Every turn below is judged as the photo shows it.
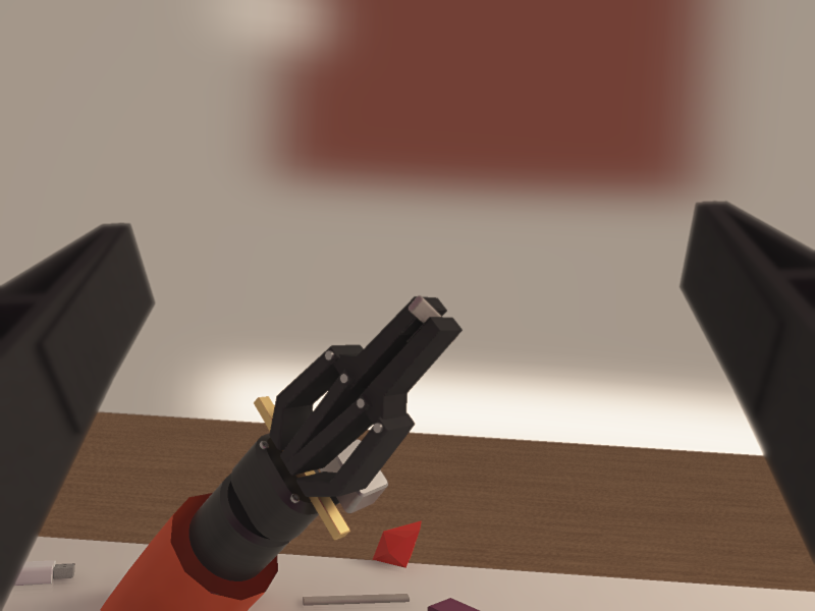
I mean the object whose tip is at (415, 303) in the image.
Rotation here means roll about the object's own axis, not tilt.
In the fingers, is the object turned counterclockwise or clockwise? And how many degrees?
Counterclockwise, 12 degrees
